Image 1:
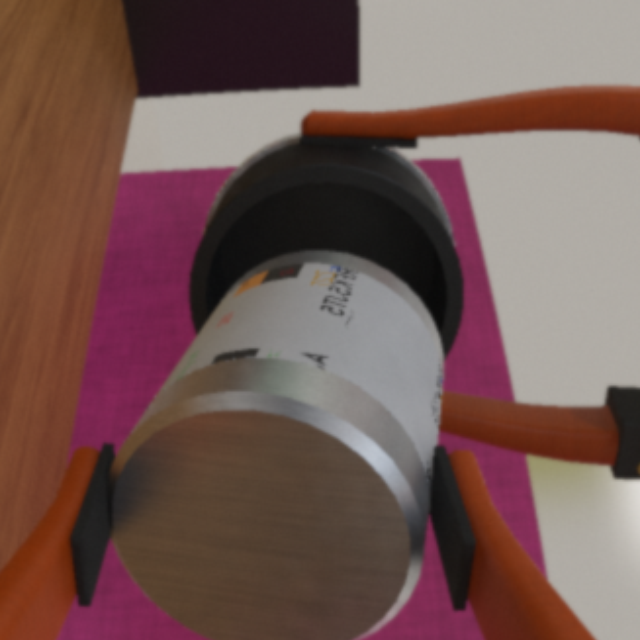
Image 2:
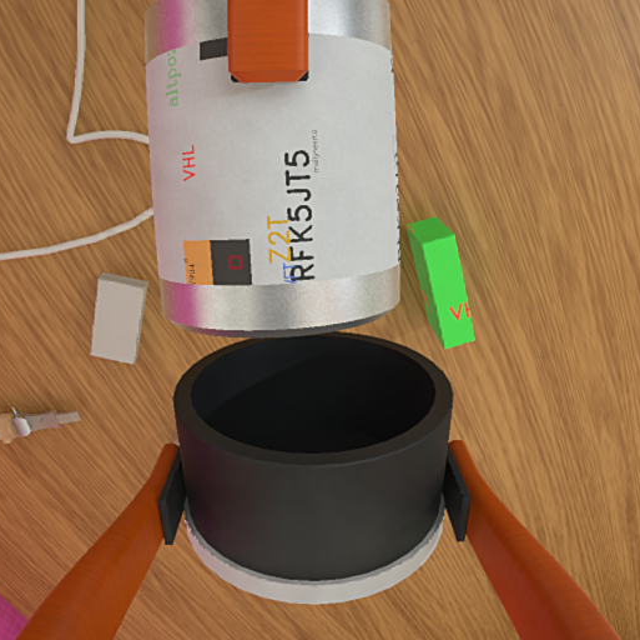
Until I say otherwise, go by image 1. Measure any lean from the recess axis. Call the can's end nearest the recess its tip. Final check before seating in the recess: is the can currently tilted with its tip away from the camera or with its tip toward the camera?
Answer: It is tilted with its tip 2° toward the camera.

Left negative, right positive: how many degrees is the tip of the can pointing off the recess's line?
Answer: 8°

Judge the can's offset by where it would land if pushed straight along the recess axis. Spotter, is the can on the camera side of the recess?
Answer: No

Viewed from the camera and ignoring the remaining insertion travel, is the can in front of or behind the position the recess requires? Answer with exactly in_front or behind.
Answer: behind
